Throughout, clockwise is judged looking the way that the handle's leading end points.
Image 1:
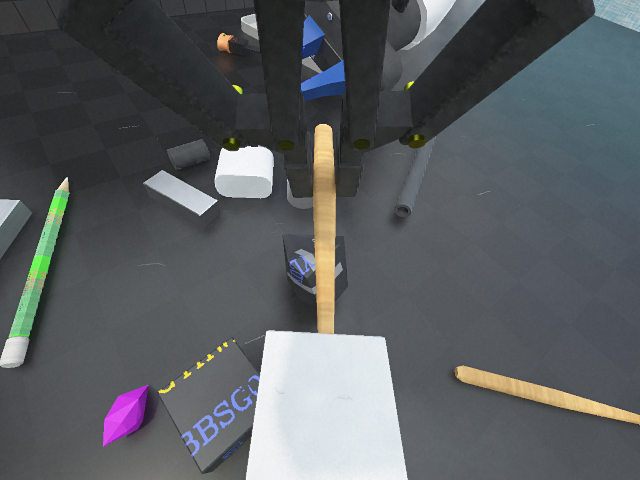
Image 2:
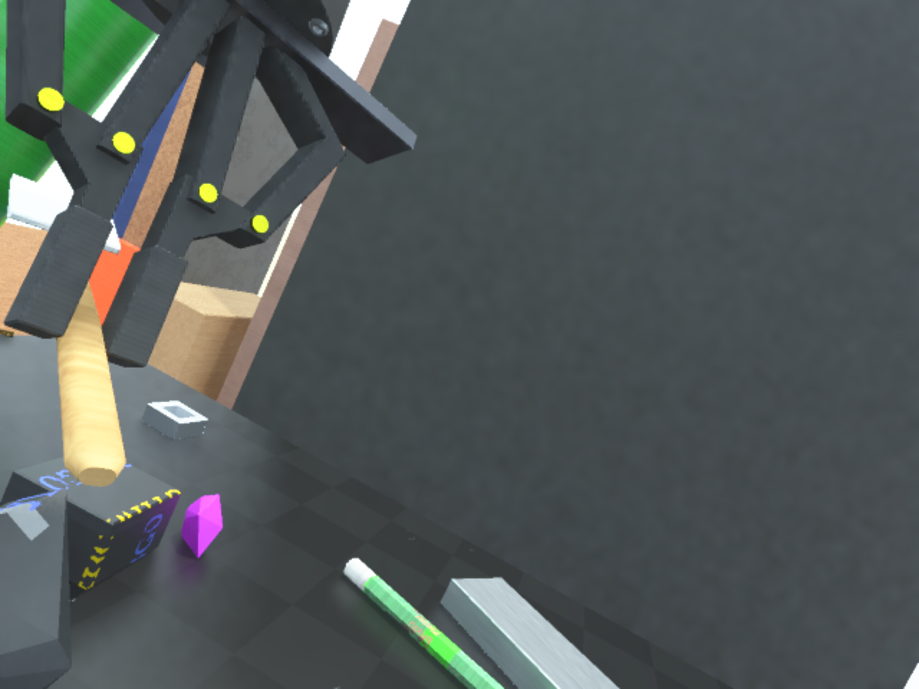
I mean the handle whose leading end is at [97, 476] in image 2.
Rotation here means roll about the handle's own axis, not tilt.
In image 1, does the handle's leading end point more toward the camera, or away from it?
Away
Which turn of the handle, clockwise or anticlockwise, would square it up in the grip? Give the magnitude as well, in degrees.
8° anticlockwise
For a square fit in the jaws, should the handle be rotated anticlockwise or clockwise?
Anticlockwise
